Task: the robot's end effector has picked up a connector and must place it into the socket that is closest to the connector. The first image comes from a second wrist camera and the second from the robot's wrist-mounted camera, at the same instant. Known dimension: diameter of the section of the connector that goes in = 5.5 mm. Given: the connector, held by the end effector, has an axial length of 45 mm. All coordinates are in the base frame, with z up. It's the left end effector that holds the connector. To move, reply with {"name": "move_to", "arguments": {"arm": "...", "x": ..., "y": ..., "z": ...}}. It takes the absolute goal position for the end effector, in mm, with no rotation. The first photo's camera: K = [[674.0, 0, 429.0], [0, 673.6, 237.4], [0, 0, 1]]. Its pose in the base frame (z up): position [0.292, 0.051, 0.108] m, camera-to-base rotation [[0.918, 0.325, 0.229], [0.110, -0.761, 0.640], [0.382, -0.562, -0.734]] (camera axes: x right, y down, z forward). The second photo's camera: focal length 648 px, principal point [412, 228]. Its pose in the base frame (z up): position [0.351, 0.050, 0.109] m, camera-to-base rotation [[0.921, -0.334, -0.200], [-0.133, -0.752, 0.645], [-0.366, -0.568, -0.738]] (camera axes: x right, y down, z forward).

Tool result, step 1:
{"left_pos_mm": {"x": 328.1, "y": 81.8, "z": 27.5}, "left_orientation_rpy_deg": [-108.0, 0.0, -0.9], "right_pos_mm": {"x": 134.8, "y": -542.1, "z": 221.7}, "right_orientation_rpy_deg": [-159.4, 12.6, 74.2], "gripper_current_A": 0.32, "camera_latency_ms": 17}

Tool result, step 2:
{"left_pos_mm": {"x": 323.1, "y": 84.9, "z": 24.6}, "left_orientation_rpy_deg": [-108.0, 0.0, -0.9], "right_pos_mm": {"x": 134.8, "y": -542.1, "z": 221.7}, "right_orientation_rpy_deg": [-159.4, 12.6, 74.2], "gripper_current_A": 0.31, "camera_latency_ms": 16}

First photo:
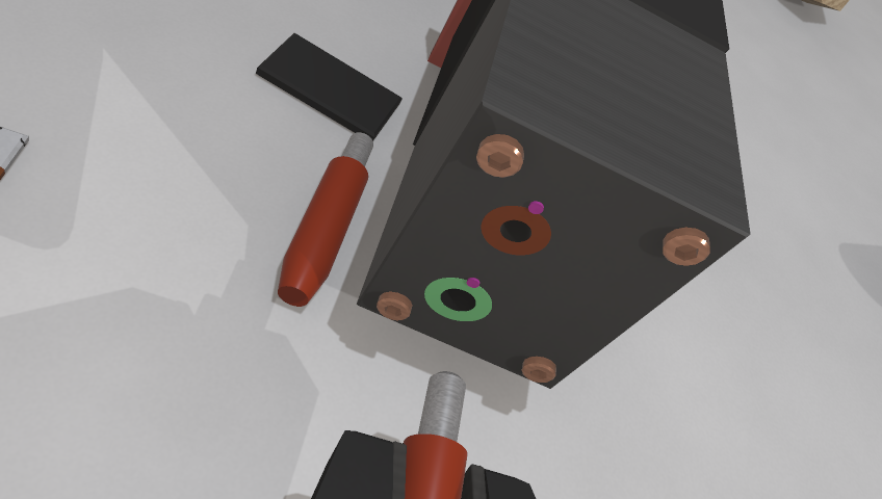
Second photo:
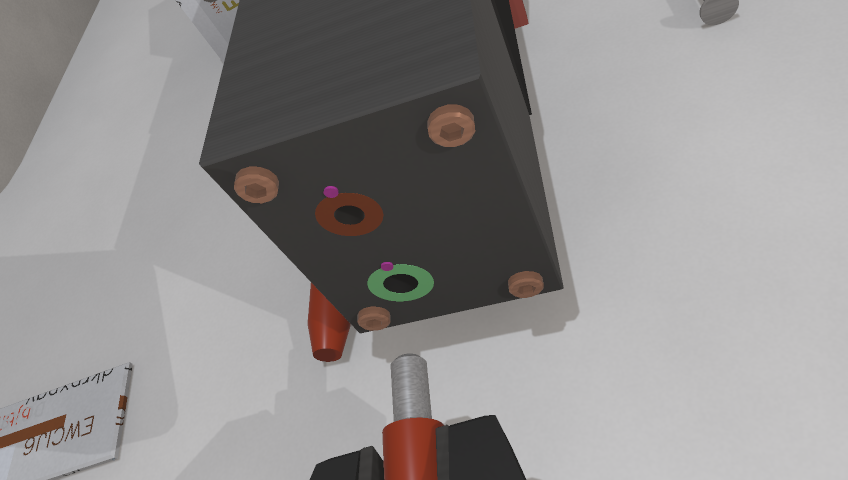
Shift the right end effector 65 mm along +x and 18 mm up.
{"name": "move_to", "arguments": {"arm": "right", "x": 199.8, "y": -542.1, "z": 239.7}}

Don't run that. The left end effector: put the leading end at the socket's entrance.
{"name": "move_to", "arguments": {"arm": "left", "x": 323.5, "y": 99.3, "z": 24.1}}
